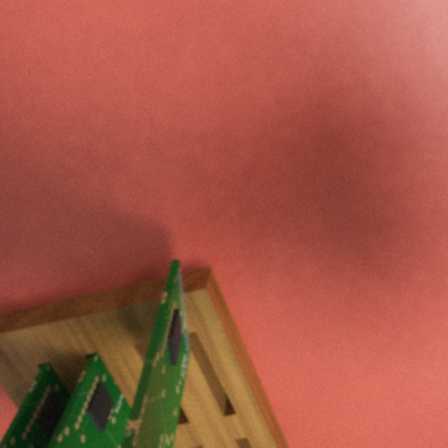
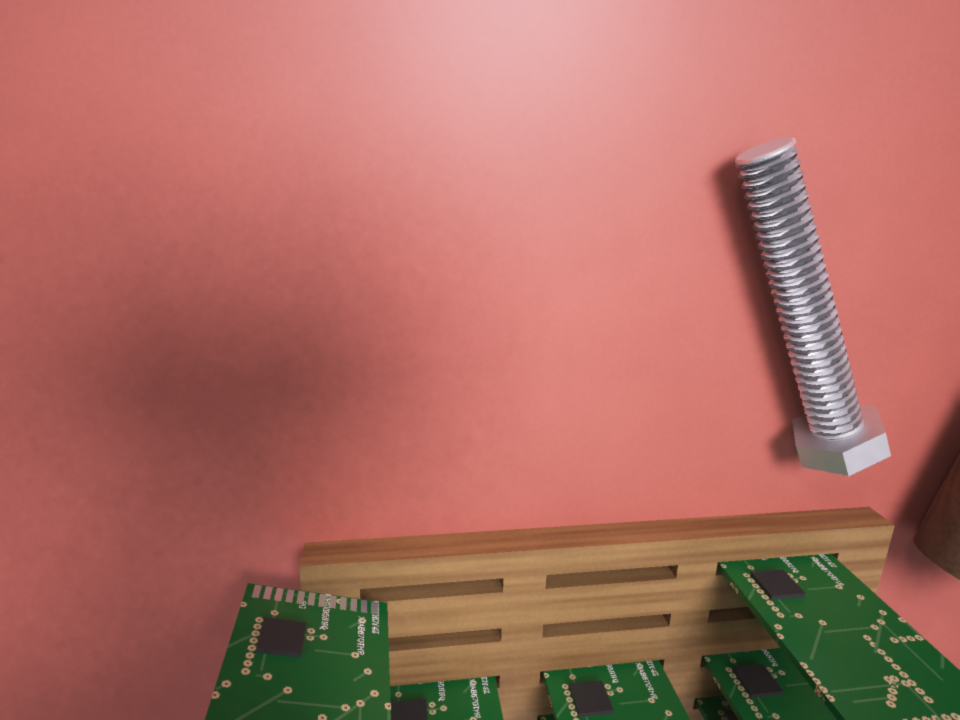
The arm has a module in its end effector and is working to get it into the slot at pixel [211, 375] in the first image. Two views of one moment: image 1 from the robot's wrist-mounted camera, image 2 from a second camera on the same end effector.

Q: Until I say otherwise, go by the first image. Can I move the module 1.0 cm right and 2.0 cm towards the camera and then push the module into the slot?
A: No. That move goes the wrong way. Tilt the module's back end 3° left, pivoting on its leading end. Turn it 16° counterclockwise, as seen from its back end. Shift the module 1.0 cm right and 2.0 cm away from the camera. Then push it straight in.
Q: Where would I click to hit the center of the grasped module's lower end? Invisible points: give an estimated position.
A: [182, 307]
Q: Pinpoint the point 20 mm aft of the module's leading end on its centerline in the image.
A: [165, 384]
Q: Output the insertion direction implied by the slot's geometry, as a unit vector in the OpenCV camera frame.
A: [0.02, -0.43, 0.90]
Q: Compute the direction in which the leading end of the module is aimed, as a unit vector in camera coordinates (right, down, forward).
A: [-0.02, -0.44, 0.90]
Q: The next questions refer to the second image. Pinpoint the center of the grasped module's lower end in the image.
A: [318, 596]
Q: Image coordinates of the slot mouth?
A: [432, 590]
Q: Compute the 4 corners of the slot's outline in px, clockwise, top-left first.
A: [359, 589], [503, 578], [503, 592], [360, 603]
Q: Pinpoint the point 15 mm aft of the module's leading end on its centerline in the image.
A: [311, 652]
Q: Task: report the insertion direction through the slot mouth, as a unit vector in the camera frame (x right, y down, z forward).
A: [-0.14, -0.32, 0.94]
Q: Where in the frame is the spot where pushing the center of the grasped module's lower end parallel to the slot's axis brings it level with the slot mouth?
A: [318, 594]
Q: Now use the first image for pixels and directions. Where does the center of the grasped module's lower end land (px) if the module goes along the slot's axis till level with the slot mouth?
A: [182, 306]
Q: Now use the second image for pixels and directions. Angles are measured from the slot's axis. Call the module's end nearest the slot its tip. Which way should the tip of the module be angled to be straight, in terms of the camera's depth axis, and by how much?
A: Toward the camera, 2°
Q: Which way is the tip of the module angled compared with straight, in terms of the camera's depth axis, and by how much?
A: Away from the camera, 2°
